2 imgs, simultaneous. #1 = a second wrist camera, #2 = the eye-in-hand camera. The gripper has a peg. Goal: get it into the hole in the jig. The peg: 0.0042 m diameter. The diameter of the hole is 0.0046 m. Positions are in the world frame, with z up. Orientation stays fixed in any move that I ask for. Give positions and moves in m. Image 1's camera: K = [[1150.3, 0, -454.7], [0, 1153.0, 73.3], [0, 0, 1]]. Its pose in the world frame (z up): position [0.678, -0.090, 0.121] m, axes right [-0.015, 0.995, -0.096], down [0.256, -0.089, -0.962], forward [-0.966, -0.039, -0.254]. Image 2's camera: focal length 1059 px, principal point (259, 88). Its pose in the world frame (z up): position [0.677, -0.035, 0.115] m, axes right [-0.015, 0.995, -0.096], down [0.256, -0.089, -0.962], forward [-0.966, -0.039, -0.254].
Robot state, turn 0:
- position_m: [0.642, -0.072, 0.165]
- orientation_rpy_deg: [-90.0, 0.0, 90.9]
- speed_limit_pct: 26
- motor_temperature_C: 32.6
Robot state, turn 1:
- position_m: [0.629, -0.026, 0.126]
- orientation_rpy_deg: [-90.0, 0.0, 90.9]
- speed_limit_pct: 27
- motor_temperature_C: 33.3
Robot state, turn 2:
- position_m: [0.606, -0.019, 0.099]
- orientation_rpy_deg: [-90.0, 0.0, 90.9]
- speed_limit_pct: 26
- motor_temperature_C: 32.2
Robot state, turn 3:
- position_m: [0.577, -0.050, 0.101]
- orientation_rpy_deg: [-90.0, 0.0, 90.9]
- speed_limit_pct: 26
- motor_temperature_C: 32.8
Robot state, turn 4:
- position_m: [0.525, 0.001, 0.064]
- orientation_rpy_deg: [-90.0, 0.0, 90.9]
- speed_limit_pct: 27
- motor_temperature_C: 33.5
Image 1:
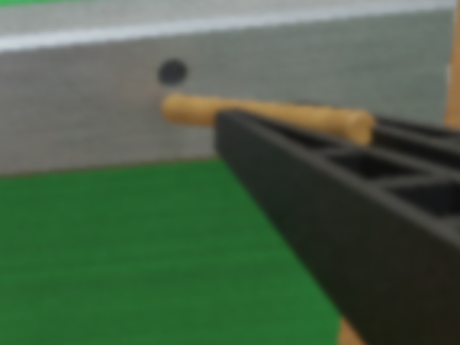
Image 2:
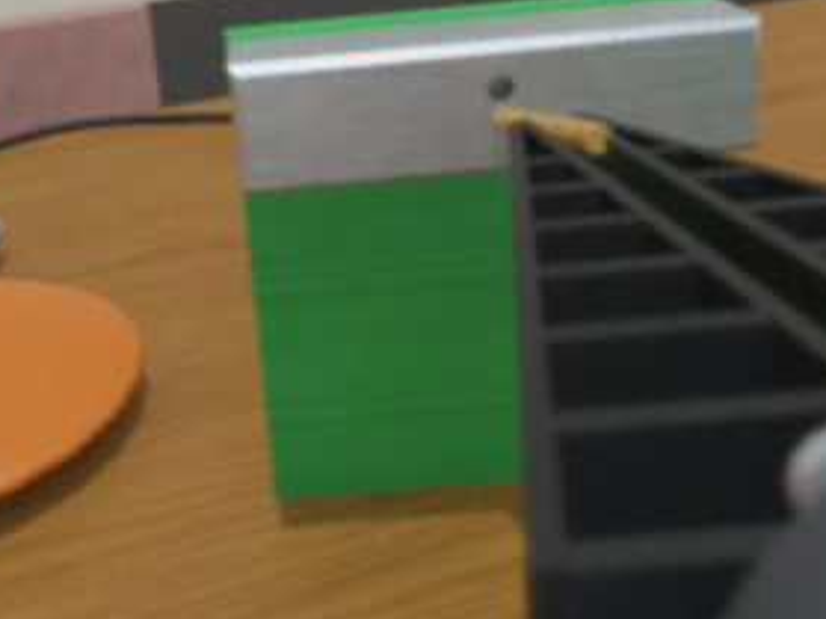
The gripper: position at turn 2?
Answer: [0.606, -0.019, 0.099]
